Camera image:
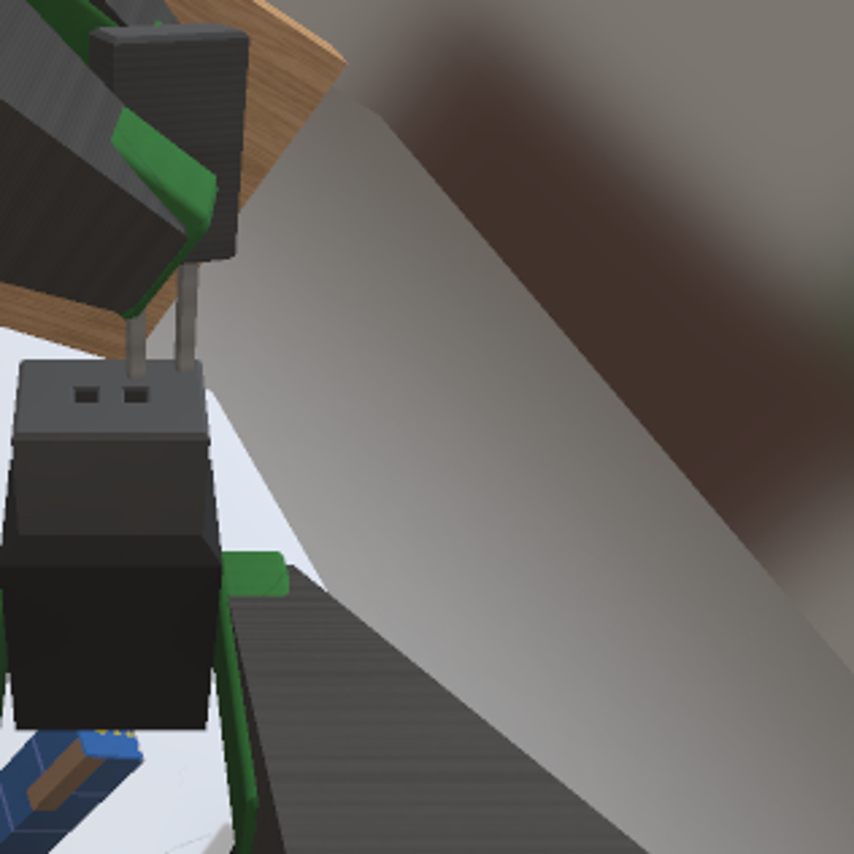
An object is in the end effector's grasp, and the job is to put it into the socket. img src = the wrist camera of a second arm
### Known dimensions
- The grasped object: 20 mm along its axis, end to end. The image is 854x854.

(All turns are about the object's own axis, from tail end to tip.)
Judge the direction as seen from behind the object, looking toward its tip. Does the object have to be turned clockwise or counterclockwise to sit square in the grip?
Clockwise

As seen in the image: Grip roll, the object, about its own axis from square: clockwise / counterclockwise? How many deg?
Counterclockwise, 28°
